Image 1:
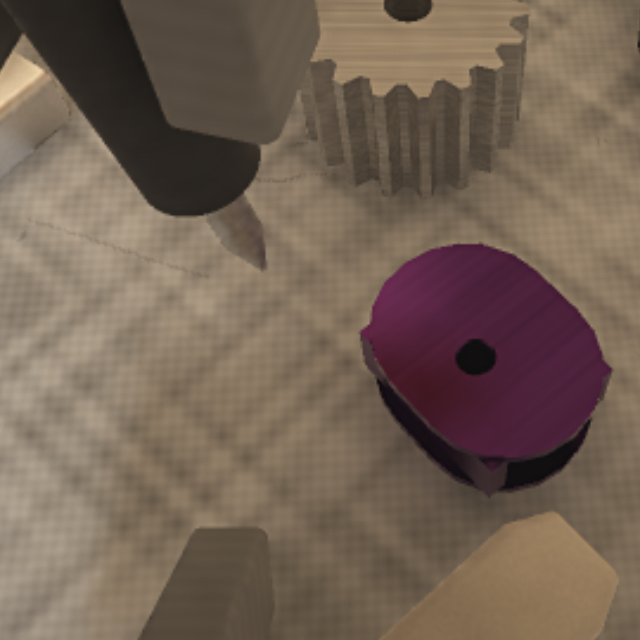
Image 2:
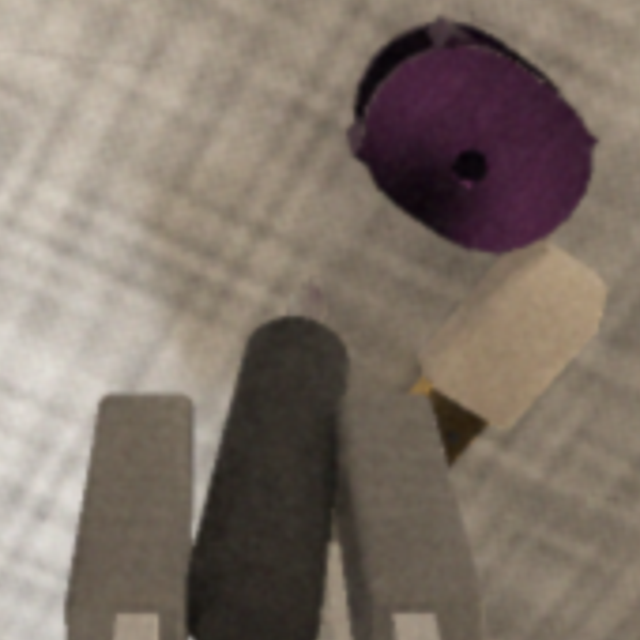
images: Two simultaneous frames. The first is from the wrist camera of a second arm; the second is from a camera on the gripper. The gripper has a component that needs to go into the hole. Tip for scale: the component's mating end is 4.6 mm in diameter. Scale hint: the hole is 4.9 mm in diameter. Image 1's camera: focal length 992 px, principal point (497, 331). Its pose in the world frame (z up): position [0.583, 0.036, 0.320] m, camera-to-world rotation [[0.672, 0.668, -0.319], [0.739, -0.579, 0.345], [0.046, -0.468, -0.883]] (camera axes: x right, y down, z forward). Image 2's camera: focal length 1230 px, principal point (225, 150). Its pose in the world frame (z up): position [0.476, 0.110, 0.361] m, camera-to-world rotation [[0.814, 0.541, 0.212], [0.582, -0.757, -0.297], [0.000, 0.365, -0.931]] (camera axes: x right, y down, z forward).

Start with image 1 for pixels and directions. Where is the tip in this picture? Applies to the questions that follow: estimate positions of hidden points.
(263, 268)

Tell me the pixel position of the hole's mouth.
(475, 356)

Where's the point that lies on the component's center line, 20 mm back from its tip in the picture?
(194, 157)

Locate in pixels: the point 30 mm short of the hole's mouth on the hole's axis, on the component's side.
(483, 230)

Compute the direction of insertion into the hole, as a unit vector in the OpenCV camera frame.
[-0.05, 0.47, 0.88]

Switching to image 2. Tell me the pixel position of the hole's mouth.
(470, 167)

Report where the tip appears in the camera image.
(311, 278)

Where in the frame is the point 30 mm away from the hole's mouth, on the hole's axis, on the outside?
(518, 264)

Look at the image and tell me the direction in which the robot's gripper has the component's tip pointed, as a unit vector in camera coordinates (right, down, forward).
[0.15, -0.39, 0.91]

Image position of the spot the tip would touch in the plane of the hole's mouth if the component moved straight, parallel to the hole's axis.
(301, 205)

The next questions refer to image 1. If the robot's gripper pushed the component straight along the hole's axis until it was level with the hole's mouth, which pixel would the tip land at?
(291, 358)

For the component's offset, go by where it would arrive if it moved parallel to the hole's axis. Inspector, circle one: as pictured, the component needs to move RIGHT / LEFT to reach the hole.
Right

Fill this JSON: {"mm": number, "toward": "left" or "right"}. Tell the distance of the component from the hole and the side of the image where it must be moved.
{"mm": 24, "toward": "right"}

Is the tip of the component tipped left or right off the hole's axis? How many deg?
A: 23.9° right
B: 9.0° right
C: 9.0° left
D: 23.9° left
B

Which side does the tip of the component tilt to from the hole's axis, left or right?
right

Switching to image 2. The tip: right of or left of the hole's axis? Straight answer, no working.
left
